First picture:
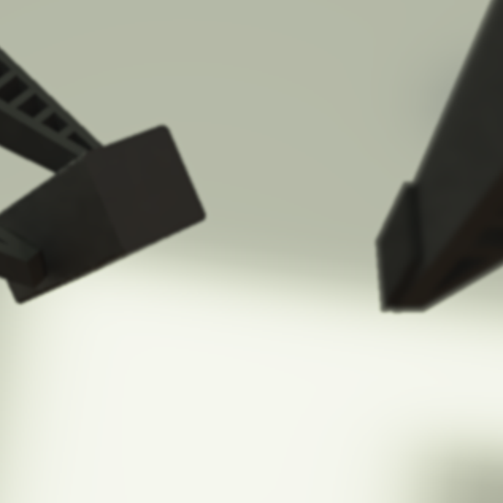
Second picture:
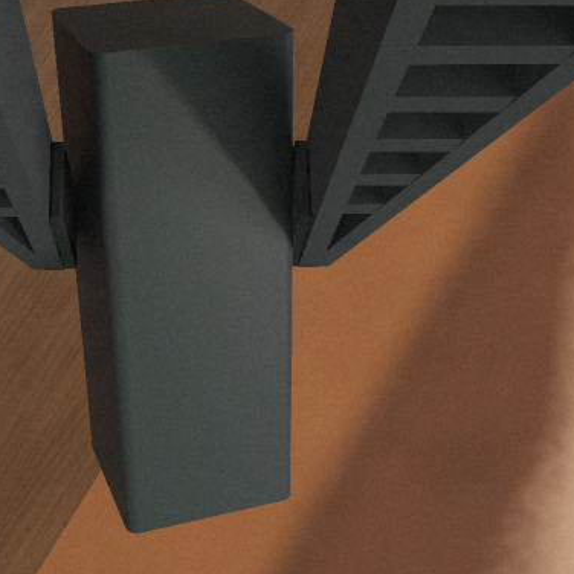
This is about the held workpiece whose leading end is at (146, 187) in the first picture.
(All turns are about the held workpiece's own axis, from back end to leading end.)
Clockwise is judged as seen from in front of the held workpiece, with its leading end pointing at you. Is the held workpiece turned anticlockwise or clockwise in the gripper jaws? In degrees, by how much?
16° clockwise
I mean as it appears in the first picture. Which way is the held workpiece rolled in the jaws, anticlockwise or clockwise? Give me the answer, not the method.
Clockwise
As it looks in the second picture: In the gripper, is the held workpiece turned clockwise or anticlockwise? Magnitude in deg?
16° anticlockwise
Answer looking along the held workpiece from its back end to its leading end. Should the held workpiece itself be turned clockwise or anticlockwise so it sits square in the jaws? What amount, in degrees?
16° clockwise
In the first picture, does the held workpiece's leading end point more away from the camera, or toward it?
Toward
